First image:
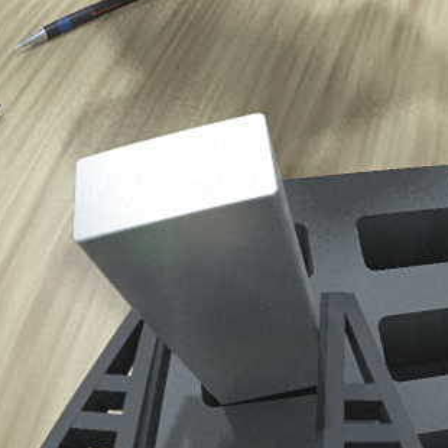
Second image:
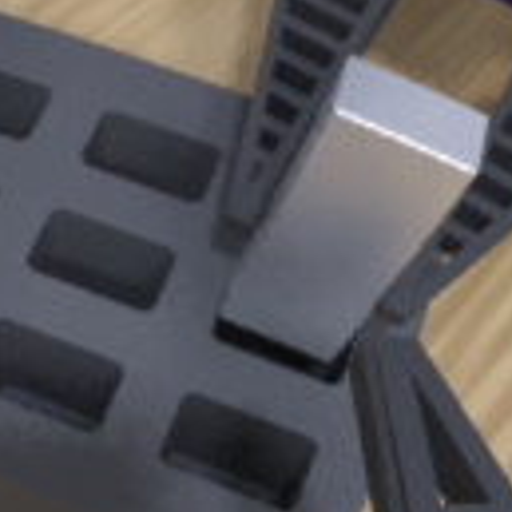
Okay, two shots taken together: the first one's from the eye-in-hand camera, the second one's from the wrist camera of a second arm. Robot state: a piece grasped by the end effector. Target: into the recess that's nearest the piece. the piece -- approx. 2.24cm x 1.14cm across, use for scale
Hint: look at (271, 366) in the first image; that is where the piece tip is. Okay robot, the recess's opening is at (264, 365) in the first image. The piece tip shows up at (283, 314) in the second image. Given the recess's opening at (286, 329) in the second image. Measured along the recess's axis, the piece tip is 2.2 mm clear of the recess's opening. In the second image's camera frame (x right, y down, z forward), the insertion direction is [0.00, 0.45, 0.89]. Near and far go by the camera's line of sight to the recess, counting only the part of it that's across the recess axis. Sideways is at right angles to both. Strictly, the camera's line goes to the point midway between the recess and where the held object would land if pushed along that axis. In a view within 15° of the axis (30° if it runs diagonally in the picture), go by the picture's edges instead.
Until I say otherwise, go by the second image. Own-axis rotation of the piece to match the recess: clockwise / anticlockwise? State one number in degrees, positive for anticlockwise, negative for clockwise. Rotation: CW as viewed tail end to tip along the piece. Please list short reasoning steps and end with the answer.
Across its tip, its midline runs from (227, 291) to (338, 338)
Matched to the recess, that would run from (228, 289) to (337, 340)
So it's rolled about 2° anticlockwise
Answer: -2
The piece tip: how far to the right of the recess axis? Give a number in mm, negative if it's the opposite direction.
-1.5
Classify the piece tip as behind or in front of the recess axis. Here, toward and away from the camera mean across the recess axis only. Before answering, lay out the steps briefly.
The second image: tip at (283, 314), recess at (286, 329)
The first image: tip at (271, 366), recess at (264, 365)
Let g be the gap along the axis, d the offset away from the second image's camera, and s the offset to the right in the second image
s ≈ -1.5 mm
In the second image it looks 2.3 mm out along the axis: 0.48 g + 0.87 d + 0.01 s = 2.3
In the first image it looks -0.5 mm out along the axis: 0.39 g - 0.92 d + 0.06 s = -0.5
Solving: g = 2.3 mm, d = 1.4 mm
Answer: behind
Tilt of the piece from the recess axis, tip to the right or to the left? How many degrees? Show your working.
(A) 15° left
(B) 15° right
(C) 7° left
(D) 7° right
Tip at (283, 314)
50 mm back along its center line: (382, 162)
If it were straight, that would be at (339, 158)
The difference has a component of 41.4 px to the right
At about 6.72 px/mm, that's 41.4 / 6.72 = 6.2 mm
Its tail end leans asin(6.2 / 50) = 7° that way, so its tip points to the left
Answer: C
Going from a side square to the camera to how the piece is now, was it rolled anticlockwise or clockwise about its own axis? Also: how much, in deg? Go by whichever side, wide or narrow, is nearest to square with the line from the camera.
13° anticlockwise
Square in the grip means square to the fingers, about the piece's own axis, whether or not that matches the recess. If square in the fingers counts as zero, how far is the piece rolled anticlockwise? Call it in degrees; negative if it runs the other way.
12
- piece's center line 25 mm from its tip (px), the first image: (243, 315)
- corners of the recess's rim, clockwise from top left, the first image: (197, 339), (322, 324), (334, 391), (202, 408)
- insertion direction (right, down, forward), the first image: [-0.06, 0.50, 0.87]
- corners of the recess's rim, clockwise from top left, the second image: (234, 272), (362, 321), (339, 389), (207, 337)
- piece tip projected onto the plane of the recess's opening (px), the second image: (281, 320)
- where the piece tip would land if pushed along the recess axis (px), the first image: (272, 371)
